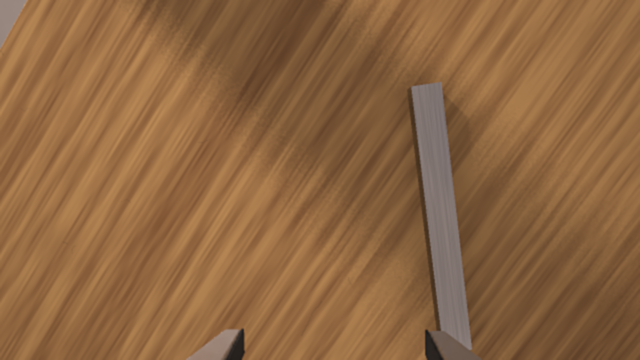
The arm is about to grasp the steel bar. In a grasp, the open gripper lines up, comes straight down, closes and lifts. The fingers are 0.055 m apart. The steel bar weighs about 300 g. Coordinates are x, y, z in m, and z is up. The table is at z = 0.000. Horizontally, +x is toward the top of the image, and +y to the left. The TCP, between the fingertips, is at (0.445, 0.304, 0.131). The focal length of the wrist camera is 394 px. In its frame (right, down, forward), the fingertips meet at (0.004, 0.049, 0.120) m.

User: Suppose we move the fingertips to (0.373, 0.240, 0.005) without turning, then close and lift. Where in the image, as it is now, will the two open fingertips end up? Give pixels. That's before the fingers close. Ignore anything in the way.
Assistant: (390, 351) and (478, 351)

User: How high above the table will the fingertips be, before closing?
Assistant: 0.005 m

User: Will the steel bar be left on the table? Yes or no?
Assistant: Yes
